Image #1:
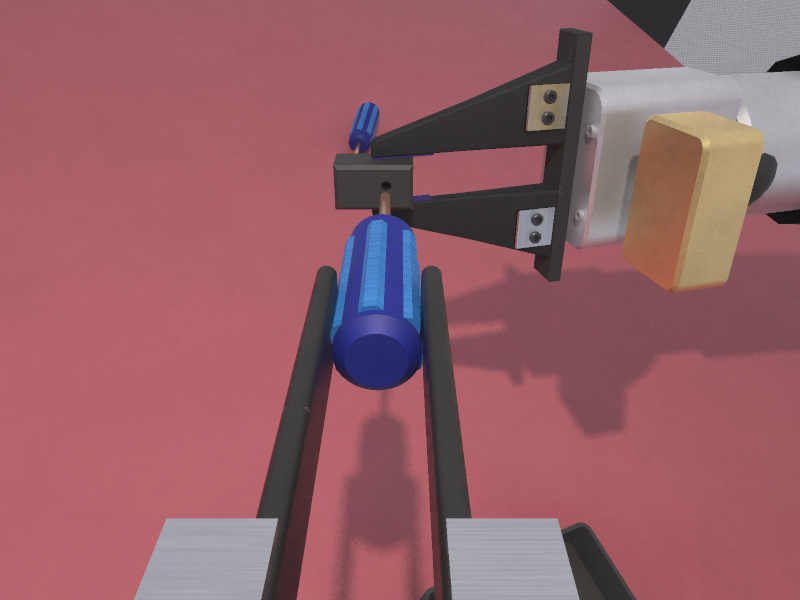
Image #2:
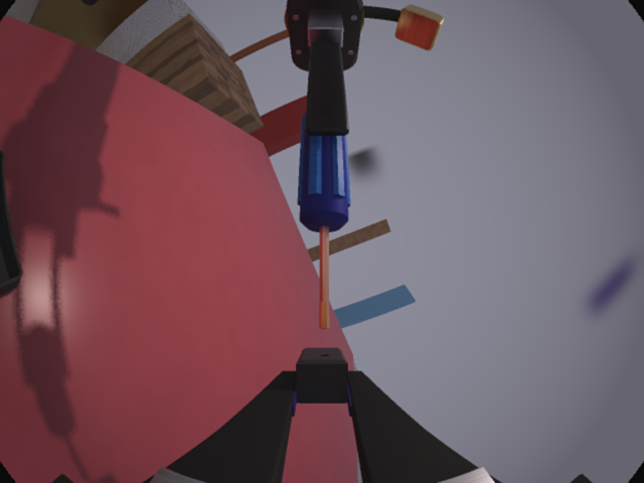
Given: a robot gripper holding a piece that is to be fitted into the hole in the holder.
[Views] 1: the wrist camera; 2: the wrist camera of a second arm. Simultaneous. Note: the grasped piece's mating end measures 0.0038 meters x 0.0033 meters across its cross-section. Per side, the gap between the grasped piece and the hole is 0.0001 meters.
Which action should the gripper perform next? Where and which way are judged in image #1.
It's lined up and straight, so guide it straight in.
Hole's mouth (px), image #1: [386, 186]
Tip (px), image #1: [385, 196]
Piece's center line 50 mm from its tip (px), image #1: [382, 256]
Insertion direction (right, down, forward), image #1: [0.00, -0.48, 0.88]
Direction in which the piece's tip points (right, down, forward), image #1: [0.00, -0.48, 0.88]
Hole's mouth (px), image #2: [324, 355]
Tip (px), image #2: [324, 328]
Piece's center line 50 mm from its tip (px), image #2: [324, 203]
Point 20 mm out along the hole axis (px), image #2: [324, 302]
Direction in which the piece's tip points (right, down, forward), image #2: [0.00, 0.96, -0.28]
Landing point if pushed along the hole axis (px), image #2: [324, 355]
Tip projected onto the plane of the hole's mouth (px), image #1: [386, 186]
